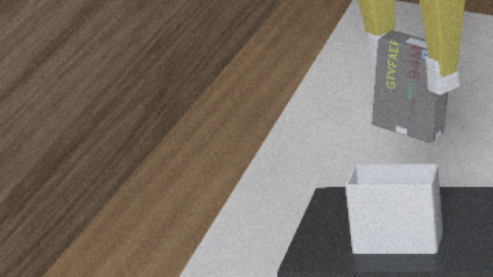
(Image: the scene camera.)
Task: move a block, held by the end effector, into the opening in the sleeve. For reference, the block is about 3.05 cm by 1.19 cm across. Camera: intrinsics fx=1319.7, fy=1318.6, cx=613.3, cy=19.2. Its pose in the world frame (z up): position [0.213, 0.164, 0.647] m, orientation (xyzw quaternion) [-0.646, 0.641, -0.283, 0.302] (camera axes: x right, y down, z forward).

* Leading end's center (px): (407, 129)
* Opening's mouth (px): (392, 174)
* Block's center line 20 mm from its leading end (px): (411, 90)
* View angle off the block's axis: 61°
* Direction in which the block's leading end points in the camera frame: [-0.14, 0.91, 0.39]
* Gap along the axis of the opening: 17.1 mm
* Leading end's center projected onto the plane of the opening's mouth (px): (410, 163)
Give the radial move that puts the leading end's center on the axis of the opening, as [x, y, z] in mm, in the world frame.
[-9.8, 6.7, 3.3]
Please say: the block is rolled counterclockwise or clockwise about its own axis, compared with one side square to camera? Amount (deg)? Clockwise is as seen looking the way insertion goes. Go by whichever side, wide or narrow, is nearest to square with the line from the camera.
26° clockwise
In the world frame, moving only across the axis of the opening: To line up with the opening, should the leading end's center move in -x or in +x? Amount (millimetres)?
9.8 mm -x
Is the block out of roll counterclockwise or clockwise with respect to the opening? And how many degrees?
18° clockwise
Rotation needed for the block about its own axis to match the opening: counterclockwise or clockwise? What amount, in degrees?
18° counterclockwise
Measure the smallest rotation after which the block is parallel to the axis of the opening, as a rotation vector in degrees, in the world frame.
[-8, 0, 3]
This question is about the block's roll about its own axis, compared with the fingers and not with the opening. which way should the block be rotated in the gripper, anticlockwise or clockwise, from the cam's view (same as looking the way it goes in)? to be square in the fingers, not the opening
clockwise
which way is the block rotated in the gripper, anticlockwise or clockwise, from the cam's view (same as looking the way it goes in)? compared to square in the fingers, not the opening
anticlockwise
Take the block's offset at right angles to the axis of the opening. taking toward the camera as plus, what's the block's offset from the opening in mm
-8.7 mm
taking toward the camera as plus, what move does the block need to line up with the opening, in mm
+8.7 mm
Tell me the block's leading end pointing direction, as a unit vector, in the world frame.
[-0.31, 0.15, -0.94]
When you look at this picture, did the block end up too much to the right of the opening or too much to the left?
right
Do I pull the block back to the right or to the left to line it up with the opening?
left
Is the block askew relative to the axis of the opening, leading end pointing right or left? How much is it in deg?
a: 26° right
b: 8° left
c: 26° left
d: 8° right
b
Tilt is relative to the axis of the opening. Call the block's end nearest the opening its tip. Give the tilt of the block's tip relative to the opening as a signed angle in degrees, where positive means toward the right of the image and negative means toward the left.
-8°
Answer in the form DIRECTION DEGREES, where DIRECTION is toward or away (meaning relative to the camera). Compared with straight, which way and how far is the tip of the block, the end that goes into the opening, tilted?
away 2
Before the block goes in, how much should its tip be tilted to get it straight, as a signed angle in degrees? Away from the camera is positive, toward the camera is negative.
-2°
